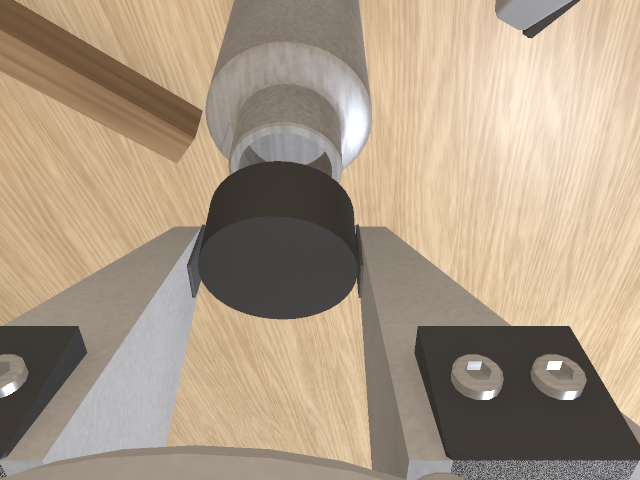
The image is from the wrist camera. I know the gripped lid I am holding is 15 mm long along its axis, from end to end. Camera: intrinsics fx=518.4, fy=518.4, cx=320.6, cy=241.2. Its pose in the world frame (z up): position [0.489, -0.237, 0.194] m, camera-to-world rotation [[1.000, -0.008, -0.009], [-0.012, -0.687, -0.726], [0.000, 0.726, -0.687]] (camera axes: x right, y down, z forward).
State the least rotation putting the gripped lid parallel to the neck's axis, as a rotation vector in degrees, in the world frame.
[0, 0, 0]

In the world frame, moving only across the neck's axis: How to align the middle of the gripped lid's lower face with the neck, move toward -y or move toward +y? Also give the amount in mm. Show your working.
Move to the right ≈ -0.1 mm, along [0.99, -0.12, 0.00]
Move further from the camera ≈ -3.5 mm, along [-0.12, -0.99, 0.00]
y: -0.1 × -0.12 + -3.5 × -0.99 = 3.5 mm
Final answer: 3.5 mm +y

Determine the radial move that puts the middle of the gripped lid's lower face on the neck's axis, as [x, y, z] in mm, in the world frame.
[0.4, 3.5, 0.0]

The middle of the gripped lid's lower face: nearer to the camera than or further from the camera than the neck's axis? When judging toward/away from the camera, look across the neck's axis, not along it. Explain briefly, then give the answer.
Leading end at x=282, y=217, neck at x=285, y=171
Gap along the axis ≈ 10.9 mm
Pushed straight on, it lands at x=284, y=184
Its miss has a component of 12.1 px further from the camera
Scale that way ≈ 3.46 px/mm
Offset = 12.1 / 3.46 = 3.5 mm
Final answer: Further
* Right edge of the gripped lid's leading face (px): x=353, y=222
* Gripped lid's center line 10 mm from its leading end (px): x=279, y=252
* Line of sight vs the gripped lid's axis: 44 deg
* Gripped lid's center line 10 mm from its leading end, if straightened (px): x=279, y=252
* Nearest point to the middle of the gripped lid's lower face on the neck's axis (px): x=283, y=205
